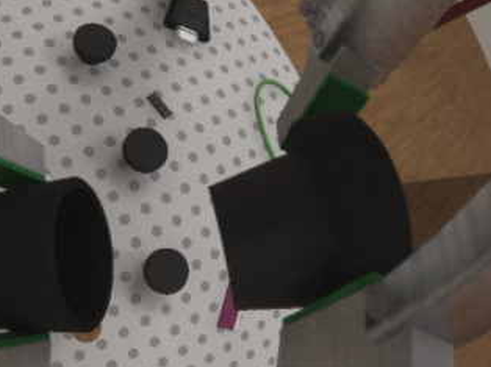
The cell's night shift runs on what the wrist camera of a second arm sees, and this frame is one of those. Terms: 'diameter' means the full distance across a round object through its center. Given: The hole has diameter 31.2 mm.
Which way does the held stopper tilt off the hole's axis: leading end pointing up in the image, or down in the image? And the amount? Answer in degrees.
down, 8°

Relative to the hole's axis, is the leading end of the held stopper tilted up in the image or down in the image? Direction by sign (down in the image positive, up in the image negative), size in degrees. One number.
8

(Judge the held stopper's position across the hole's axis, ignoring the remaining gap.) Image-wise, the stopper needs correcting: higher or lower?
Higher

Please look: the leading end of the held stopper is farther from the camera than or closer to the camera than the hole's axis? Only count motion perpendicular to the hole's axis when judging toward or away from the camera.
farther

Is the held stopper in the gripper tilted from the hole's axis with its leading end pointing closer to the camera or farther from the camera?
closer

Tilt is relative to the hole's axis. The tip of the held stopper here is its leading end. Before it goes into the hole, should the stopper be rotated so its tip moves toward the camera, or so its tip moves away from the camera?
It should be rotated so its tip moves away from the camera.

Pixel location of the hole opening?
[86, 254]

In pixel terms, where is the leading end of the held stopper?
[222, 248]

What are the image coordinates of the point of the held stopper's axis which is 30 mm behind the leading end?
[352, 218]

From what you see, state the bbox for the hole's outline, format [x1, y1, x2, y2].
[54, 187, 110, 321]

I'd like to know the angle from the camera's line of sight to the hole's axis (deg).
66°

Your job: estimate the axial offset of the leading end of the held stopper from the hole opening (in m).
0.0308 m

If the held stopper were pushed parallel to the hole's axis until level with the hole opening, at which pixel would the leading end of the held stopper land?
[89, 258]

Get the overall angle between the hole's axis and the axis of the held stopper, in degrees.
9°
